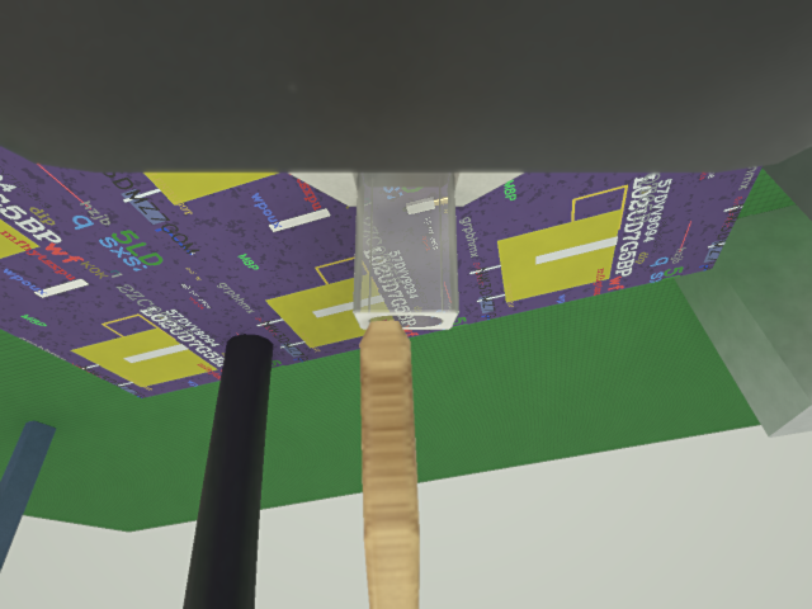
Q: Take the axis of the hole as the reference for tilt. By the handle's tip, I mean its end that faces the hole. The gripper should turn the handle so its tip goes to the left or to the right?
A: So the tip goes to the right.
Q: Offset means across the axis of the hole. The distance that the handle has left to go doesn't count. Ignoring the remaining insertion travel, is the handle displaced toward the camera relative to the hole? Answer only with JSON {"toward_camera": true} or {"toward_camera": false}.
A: {"toward_camera": true}
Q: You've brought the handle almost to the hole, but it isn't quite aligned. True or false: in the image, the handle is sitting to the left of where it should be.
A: True
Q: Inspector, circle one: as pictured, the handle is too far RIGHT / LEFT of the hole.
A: Left
